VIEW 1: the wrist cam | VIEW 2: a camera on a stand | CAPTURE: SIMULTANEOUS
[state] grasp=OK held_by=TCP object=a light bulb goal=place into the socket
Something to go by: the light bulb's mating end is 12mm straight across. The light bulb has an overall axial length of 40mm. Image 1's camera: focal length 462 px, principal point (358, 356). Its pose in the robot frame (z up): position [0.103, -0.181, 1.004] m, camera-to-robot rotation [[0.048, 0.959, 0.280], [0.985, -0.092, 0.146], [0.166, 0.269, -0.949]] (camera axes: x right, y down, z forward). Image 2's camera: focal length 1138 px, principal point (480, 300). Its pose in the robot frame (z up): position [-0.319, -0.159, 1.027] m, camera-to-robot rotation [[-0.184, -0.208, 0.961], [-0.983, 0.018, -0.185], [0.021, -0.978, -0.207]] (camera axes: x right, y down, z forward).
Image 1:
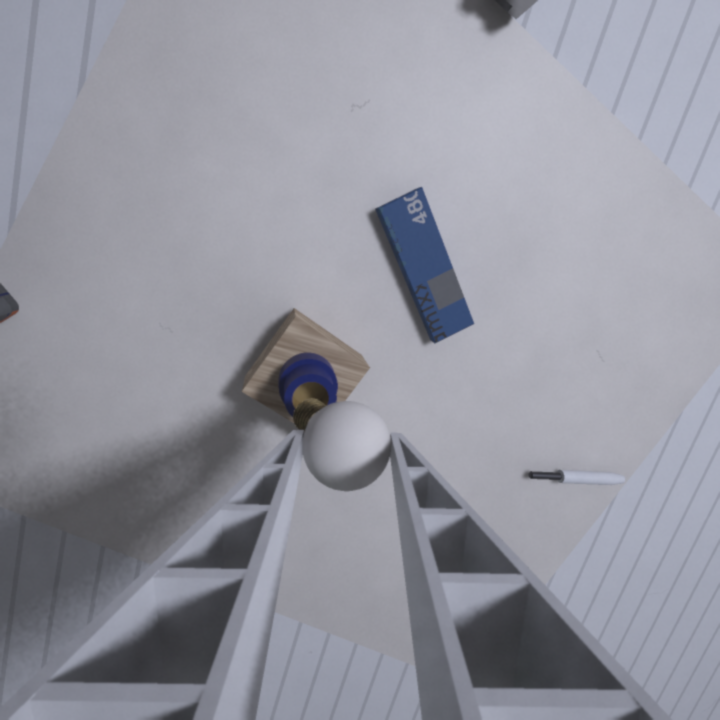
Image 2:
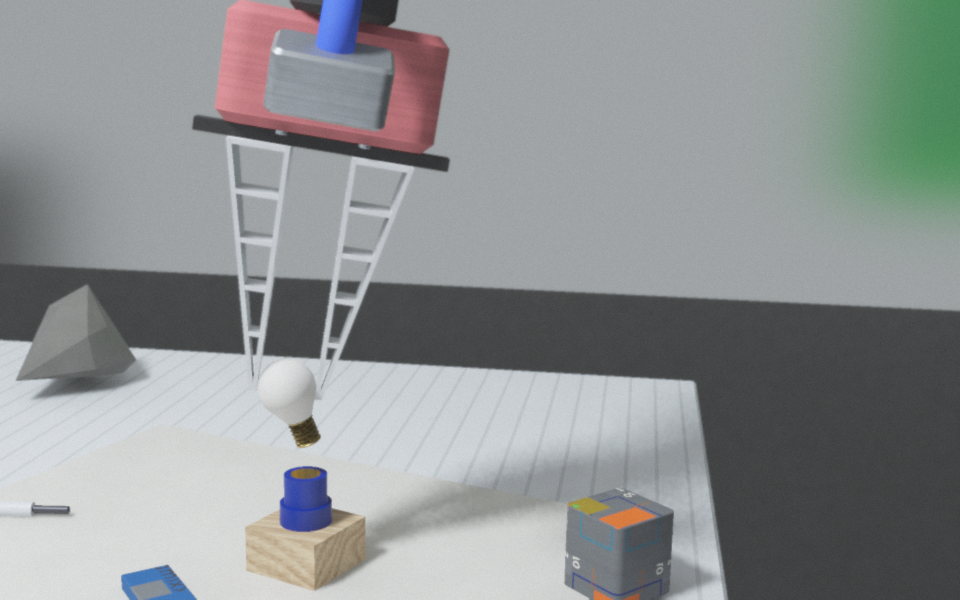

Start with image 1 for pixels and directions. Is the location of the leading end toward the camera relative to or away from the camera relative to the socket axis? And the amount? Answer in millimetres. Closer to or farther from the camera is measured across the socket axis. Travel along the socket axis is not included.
toward, 0.3 mm
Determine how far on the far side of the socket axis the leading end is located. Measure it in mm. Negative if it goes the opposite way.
-0.3
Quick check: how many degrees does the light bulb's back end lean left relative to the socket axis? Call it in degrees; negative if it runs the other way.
-20
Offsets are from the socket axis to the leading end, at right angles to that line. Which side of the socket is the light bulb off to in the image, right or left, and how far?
Left, 1.7 mm
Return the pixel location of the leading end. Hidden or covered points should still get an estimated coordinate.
(308, 414)
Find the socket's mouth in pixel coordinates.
(310, 399)
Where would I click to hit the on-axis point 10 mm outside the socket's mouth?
(312, 409)
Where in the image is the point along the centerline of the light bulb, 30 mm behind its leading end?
(351, 449)
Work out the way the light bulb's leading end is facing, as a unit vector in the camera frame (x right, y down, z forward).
[-0.50, -0.22, 0.84]
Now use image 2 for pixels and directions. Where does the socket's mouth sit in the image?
(305, 473)
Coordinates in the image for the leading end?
(309, 442)
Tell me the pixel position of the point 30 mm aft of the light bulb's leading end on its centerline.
(284, 381)
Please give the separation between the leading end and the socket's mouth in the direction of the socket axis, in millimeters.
14.6 mm
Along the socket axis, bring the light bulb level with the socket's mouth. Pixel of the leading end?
(309, 473)
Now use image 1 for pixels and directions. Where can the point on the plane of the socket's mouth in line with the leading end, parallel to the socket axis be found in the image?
(306, 399)
